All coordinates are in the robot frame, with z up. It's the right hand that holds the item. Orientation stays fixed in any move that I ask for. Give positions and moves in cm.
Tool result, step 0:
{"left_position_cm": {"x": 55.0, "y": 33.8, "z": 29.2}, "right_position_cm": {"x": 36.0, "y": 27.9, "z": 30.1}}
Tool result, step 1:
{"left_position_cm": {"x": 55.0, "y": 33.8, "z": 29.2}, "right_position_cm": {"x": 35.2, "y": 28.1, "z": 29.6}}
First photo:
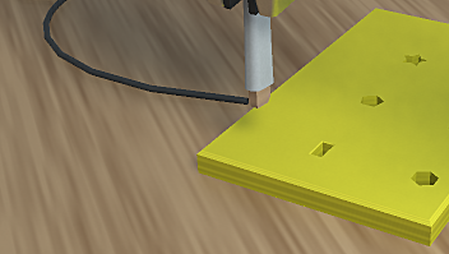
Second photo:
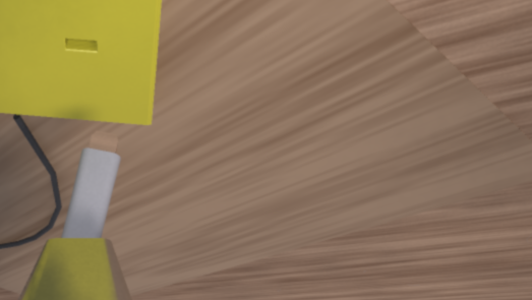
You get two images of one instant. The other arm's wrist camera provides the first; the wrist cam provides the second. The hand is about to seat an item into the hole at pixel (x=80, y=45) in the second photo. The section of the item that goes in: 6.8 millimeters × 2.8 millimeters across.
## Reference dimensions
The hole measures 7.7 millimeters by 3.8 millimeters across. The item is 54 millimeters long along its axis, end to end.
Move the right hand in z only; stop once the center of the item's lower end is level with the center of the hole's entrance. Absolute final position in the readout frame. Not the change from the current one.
{"x": 35.2, "y": 28.1, "z": 28.1}

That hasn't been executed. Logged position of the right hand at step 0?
{"x": 36.0, "y": 27.9, "z": 30.1}

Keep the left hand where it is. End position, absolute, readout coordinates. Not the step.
{"x": 55.0, "y": 33.8, "z": 29.2}
